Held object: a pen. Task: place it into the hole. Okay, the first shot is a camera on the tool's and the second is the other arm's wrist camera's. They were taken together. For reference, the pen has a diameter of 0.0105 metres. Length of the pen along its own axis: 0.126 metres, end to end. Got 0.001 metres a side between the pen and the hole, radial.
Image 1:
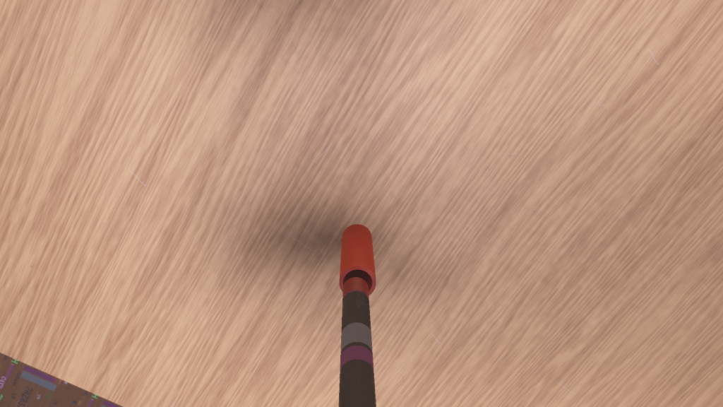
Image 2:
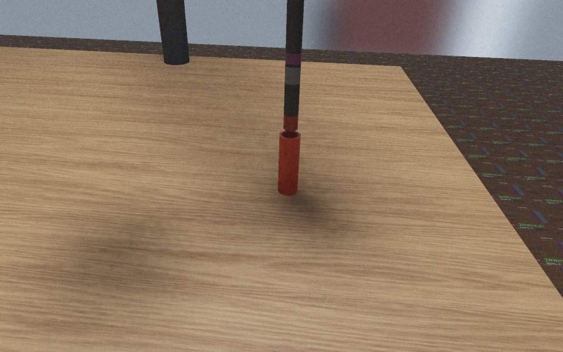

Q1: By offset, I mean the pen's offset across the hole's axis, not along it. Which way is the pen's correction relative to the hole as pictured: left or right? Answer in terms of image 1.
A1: Right

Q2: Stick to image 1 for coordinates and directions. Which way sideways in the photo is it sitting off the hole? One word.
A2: left
